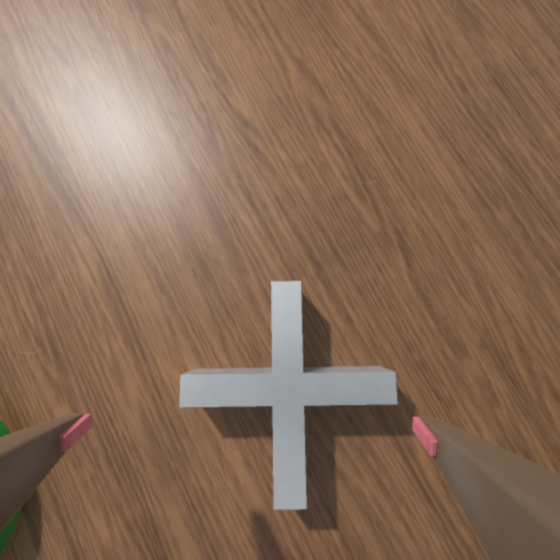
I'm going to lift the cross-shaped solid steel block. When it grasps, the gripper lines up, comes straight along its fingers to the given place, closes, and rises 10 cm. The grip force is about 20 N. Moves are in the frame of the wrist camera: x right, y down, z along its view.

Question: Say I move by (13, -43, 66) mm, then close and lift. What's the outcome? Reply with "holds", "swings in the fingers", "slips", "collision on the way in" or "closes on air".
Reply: swings in the fingers

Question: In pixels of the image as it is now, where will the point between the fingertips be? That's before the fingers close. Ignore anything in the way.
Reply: (287, 287)
